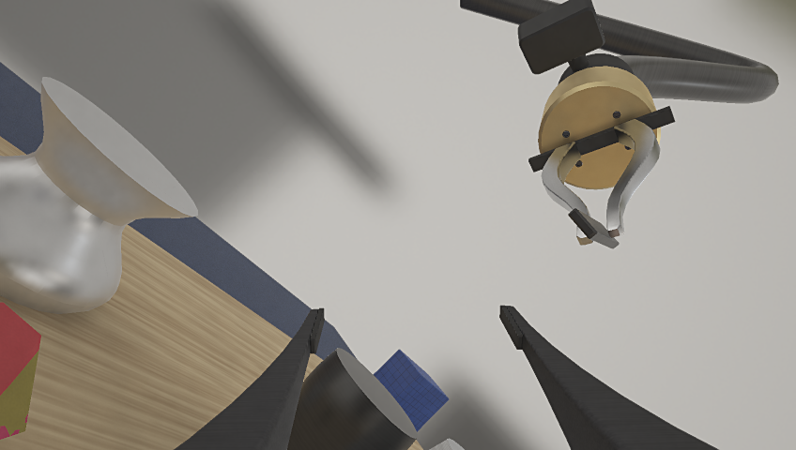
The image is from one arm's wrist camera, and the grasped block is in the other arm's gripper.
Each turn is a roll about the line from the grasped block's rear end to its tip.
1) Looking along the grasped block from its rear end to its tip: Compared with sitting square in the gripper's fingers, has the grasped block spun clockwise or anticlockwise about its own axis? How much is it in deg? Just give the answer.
clockwise, 24°
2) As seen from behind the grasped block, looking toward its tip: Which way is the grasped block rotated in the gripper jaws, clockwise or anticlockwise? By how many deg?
clockwise, 24°
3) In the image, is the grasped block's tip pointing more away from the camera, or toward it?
toward
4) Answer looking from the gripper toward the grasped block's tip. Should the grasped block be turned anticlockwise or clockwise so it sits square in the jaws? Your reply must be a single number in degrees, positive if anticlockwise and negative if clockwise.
24
